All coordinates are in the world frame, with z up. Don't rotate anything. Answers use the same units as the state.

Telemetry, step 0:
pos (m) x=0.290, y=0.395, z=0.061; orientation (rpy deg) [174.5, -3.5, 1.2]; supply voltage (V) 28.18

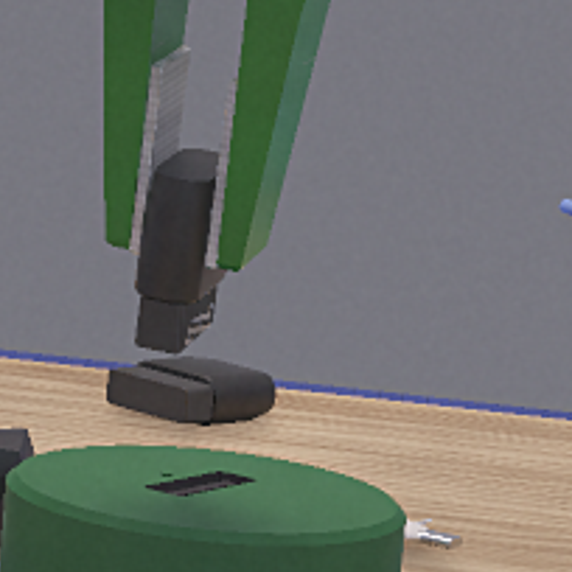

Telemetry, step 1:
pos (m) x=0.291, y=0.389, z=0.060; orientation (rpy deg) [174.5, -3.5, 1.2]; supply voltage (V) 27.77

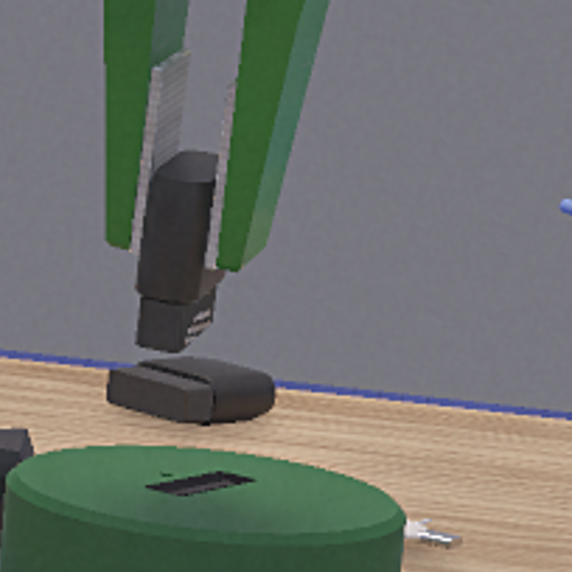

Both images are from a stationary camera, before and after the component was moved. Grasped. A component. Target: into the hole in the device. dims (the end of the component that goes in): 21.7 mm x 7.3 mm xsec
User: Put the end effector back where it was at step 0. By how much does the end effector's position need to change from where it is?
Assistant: x=-0.001, y=0.006, z=0.001

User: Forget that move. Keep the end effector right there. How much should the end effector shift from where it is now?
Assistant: x=0.000, y=0.000, z=0.000
